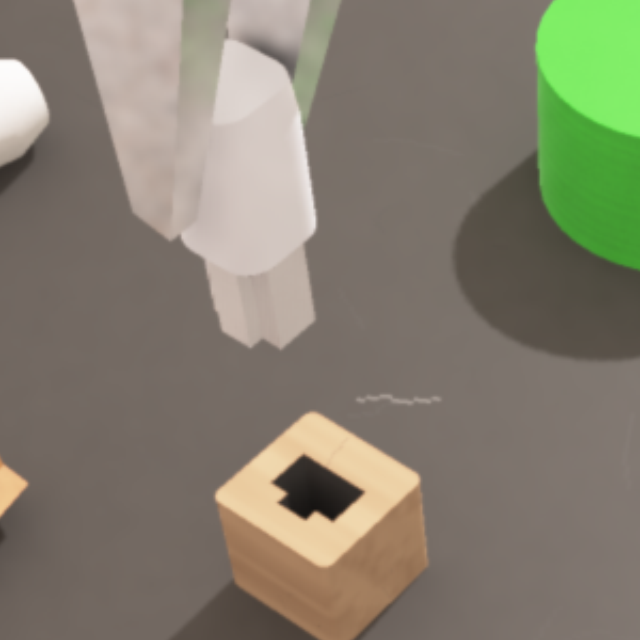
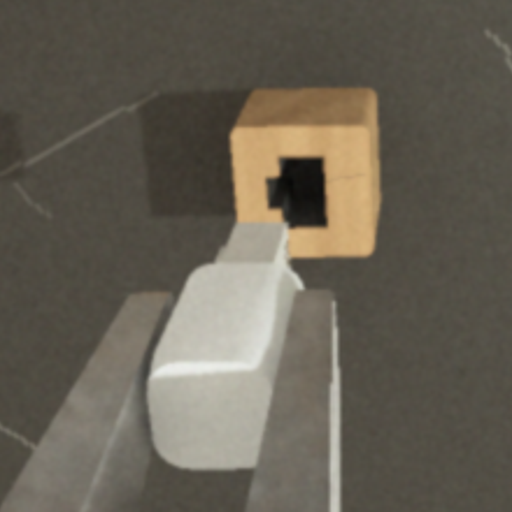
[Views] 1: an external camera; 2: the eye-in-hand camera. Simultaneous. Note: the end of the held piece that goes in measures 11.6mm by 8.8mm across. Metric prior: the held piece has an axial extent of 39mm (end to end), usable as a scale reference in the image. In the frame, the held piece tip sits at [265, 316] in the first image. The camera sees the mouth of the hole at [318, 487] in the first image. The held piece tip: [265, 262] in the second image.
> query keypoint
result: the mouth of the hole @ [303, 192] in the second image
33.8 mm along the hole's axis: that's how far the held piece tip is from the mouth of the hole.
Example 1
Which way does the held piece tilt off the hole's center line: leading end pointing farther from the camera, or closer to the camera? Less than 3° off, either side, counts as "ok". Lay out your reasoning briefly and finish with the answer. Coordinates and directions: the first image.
Leading end at [265, 316]
30 mm back along its center line: [232, 139]
If it were straight, that would be at [234, 138]
The difference has a component of 1.1 px closer to the camera
At about 5.52 px/mm, that's 1.1 / 5.52 = 0.2 mm
Its rear end leans asin(0.2 / 30) = 0° that way
So: ok

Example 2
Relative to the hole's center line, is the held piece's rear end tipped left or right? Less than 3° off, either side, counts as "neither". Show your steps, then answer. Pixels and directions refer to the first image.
Leading end at [265, 316]
30 mm back along its center line: [232, 139]
If it were straight, that would be at [234, 138]
The difference has a component of 1.7 px left
At about 8.51 px/mm, that's 1.7 / 8.51 = 0.2 mm
Its rear end leans asin(0.2 / 30) = 0° that way
So: neither

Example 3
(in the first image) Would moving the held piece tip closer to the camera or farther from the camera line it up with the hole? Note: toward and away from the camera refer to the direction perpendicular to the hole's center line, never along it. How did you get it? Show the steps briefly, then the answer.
The first image: leading end at [265, 316], hole at [318, 487]
The second image: leading end at [265, 262], hole at [303, 192]
Let g be the gap along the axis, d the offset away from the first image's camera, and s the offset to the right in the first image
s ≈ -3.2 mm
In the first image it looks 23.2 mm out along the axis: 0.65 g + 0.76 d + 0.01 s = 23.2
In the second image it looks 10.2 mm out along the axis: 0.38 g - 0.86 d + 0.35 s = 10.2
Solving: g = 33.7 mm, d = 1.7 mm
So: Closer
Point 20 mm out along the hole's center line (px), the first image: [302, 393]
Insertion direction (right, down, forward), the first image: [-0.03, 0.61, 0.80]
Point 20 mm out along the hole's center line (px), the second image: [288, 244]
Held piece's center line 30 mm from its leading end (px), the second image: [226, 375]
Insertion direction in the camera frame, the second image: [0.03, -0.39, 0.92]
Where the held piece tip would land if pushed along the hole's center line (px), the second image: [294, 172]
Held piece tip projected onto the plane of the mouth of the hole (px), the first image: [294, 481]

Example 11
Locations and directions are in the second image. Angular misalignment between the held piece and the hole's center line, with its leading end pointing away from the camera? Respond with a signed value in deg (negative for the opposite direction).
0

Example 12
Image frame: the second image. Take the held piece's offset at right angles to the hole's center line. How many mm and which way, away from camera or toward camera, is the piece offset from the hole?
2.8 mm toward the camera.

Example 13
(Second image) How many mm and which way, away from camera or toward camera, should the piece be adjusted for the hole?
2.8 mm away from the camera.
